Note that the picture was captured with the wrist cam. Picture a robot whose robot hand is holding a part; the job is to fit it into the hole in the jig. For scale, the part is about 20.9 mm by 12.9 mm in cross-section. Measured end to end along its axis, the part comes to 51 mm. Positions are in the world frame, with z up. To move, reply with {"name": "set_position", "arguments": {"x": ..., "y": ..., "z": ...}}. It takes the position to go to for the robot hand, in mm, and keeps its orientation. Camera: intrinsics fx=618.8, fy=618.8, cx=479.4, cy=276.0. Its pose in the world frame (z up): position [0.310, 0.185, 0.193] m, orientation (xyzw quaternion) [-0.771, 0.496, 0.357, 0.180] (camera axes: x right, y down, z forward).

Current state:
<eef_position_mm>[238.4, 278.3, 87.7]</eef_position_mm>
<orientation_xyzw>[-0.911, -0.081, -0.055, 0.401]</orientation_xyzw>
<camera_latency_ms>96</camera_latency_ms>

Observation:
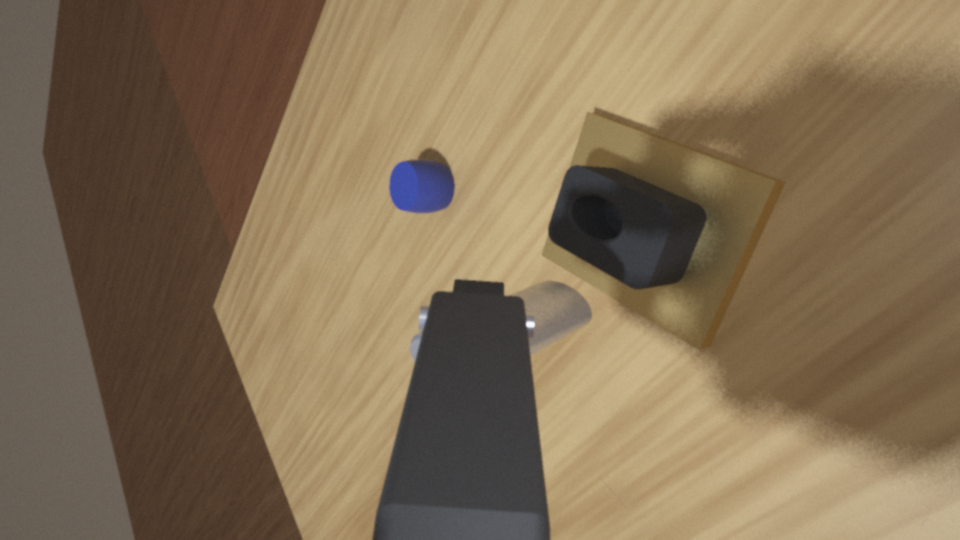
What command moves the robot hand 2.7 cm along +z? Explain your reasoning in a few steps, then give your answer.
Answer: Now at [238.4, 278.3, 87.7]
Move by [0.0, 0.0, 27.0]
x: 238.4 + 0.0 = 238.4
y: 278.3 + 0.0 = 278.3
z: 87.7 + 27.0 = 114.7
=> {"name": "set_position", "arguments": {"x": 238.4, "y": 278.3, "z": 114.7}}
